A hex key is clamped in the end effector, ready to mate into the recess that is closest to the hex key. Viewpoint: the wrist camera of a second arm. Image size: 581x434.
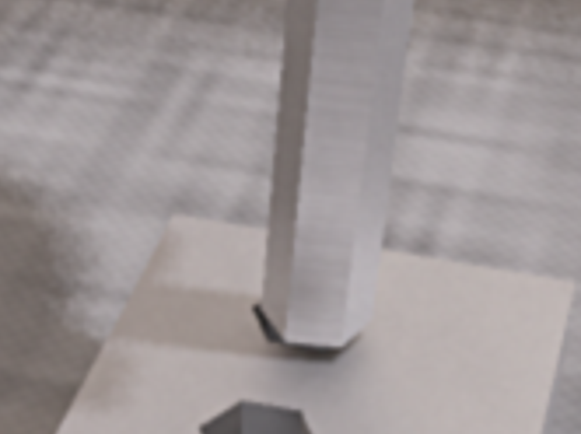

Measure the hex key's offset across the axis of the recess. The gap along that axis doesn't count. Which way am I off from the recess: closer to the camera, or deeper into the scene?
Closer to the camera.

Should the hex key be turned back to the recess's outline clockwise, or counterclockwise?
clockwise

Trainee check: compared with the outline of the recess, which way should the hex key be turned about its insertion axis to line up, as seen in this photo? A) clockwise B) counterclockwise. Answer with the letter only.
A

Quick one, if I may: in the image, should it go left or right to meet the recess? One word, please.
left

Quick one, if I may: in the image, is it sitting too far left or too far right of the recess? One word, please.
right

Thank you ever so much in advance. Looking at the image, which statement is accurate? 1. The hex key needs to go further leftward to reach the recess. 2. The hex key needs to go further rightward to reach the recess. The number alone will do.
1

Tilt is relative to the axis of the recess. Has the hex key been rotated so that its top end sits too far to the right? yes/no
yes

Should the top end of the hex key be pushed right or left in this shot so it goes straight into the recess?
Left.
